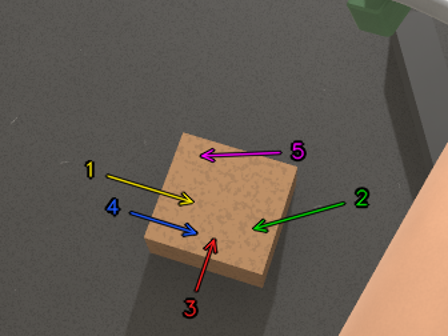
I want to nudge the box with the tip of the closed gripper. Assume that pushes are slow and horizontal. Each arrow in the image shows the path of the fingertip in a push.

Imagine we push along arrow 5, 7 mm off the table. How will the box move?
It slides, and turns counterclockwise by about 15° (seen from above).
